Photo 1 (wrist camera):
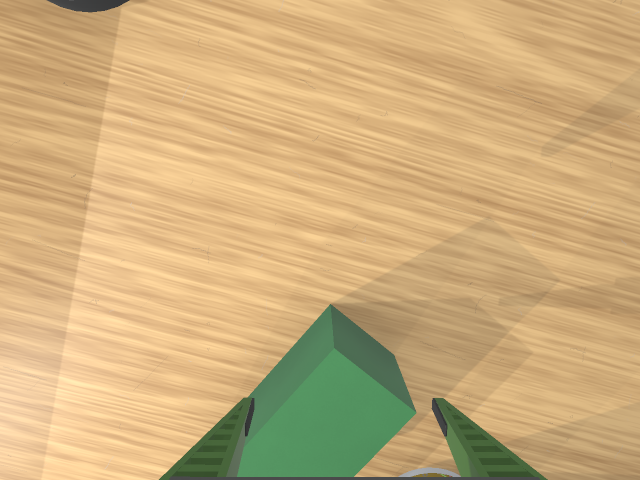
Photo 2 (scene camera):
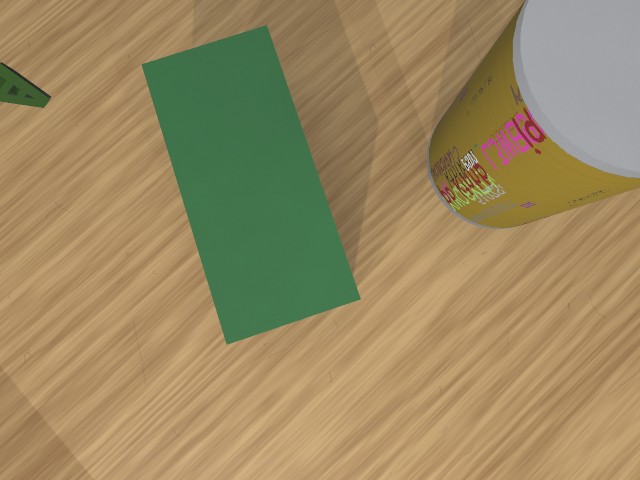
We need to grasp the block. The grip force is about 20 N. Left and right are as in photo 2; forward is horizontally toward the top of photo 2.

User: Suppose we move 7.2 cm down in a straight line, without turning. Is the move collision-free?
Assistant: Yes.
